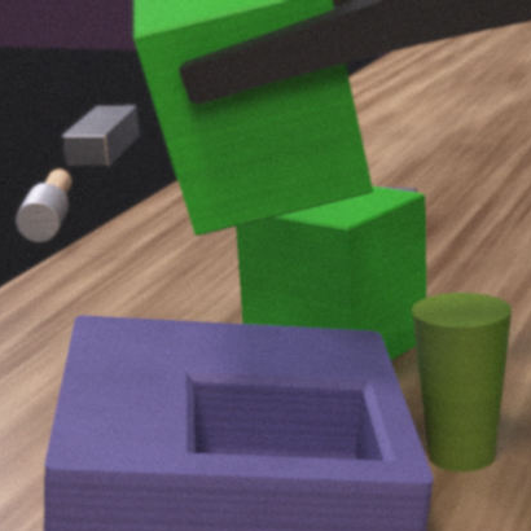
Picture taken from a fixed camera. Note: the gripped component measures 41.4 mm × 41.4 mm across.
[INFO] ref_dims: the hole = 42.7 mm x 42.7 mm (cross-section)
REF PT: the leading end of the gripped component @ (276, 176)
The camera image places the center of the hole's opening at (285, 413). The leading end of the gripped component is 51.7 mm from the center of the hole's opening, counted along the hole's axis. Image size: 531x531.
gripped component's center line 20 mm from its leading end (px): (256, 99)
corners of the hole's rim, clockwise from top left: (194, 374), (363, 383), (385, 456), (195, 449)
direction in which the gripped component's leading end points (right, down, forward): [0.20, 0.80, 0.57]
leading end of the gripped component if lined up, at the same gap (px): (303, 202)
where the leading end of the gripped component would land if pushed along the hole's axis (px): (260, 376)
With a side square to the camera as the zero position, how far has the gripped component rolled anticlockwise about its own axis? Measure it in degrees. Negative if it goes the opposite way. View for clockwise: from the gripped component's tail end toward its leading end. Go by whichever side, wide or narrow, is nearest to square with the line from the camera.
-1.4
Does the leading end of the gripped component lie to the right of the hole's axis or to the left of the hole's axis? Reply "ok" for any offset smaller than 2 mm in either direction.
left
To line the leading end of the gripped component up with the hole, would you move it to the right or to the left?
right
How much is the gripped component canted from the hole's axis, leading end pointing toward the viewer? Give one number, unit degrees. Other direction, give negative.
-13.0
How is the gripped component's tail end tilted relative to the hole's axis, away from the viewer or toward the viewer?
toward
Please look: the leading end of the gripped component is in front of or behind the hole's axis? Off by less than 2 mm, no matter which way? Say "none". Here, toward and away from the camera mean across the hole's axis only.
behind
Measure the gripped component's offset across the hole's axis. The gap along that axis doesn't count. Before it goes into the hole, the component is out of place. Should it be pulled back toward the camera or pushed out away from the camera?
Pulled back
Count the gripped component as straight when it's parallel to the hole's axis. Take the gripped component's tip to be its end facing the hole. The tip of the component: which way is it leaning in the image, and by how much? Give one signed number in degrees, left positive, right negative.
-17.3°
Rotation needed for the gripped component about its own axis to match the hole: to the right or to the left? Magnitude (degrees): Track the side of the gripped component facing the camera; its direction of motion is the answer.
0.6 deg left
